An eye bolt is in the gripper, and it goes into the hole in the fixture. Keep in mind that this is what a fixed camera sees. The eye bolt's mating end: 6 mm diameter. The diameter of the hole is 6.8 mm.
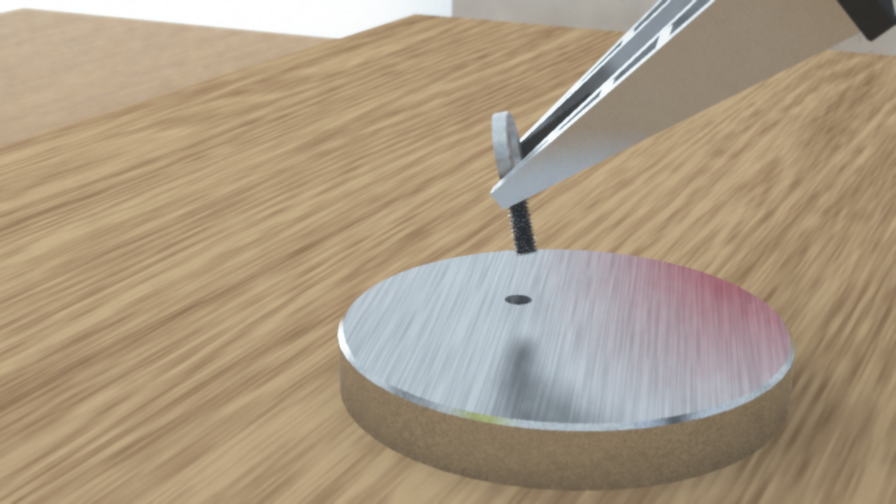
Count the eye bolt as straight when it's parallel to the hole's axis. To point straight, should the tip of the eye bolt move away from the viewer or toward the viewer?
away
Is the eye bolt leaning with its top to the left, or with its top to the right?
Top to the left
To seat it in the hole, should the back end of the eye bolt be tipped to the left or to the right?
right
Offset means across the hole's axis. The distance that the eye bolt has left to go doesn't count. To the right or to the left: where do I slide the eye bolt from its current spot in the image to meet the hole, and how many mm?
To the left, 2 mm
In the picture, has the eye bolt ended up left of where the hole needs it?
No
